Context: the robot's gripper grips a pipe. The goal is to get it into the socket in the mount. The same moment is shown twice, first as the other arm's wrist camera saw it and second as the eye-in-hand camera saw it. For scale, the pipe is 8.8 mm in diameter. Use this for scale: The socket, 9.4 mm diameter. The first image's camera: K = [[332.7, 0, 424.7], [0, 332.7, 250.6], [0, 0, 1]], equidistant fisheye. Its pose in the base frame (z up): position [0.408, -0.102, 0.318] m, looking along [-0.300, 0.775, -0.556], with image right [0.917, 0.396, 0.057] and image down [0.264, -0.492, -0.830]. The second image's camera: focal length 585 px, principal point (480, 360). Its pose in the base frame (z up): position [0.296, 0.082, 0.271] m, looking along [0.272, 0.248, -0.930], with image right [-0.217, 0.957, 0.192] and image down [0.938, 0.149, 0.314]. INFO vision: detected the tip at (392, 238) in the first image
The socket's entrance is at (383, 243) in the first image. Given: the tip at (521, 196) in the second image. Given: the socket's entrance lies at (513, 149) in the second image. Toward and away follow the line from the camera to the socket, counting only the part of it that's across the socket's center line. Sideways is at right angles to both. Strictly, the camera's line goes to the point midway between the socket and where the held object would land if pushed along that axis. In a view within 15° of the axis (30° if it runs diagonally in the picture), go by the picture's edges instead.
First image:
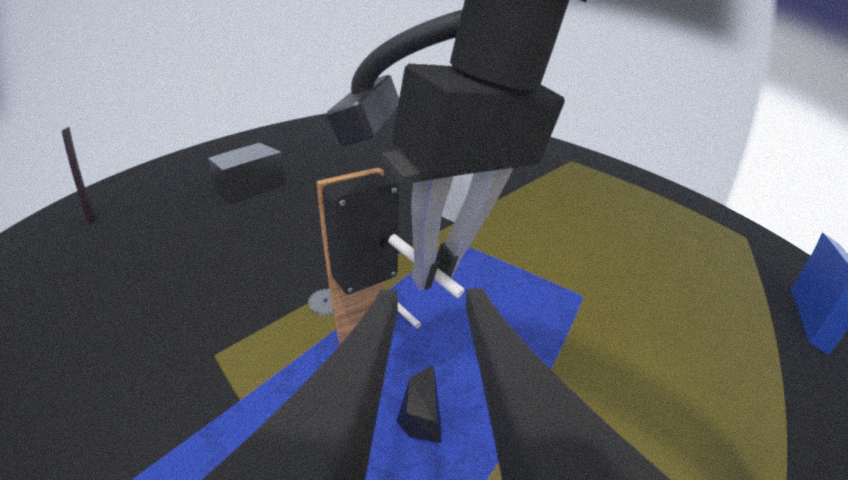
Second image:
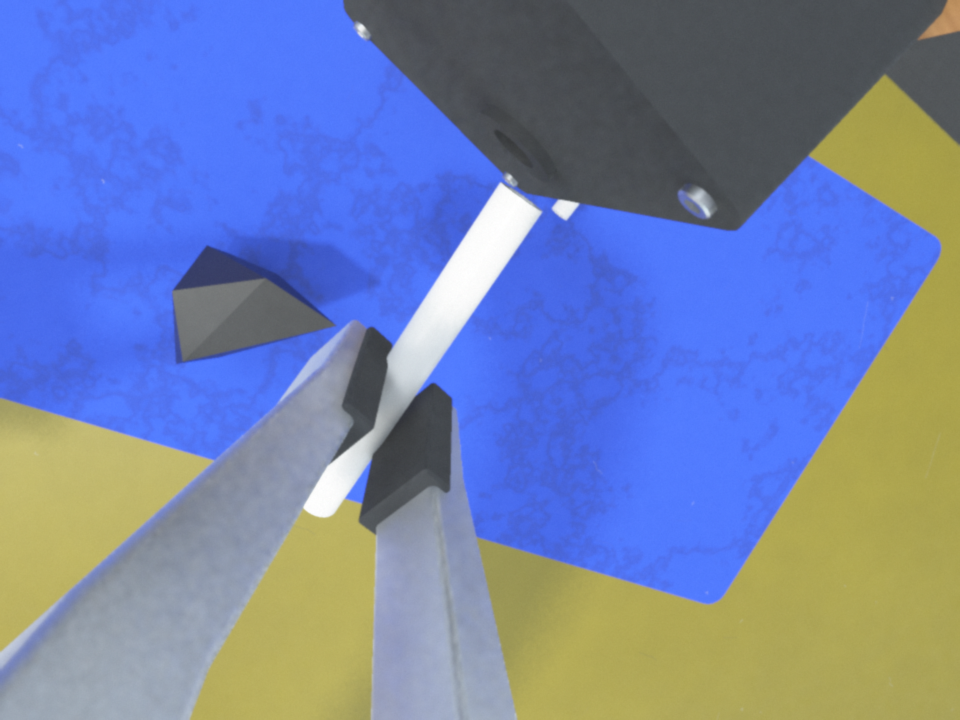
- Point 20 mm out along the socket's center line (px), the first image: (396, 254)
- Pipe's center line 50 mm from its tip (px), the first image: (435, 273)
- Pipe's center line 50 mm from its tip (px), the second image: (377, 411)
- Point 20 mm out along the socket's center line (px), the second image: (438, 235)
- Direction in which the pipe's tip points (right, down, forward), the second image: [0.55, -0.77, -0.33]
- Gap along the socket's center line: 5.6 mm
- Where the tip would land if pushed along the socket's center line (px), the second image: (543, 171)
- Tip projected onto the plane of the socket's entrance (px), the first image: (389, 235)
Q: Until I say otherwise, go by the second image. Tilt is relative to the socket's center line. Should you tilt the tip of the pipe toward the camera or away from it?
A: away
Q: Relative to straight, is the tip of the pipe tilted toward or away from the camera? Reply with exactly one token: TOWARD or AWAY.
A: TOWARD
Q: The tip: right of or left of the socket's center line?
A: Right
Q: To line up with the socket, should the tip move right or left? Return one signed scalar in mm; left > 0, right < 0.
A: 6.5
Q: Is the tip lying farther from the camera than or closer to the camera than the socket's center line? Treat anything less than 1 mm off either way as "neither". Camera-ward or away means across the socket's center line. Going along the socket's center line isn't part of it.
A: Closer
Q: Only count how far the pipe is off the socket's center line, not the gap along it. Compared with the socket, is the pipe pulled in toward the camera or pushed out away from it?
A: Pulled in
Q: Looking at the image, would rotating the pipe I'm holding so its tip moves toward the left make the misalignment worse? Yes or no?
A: Yes
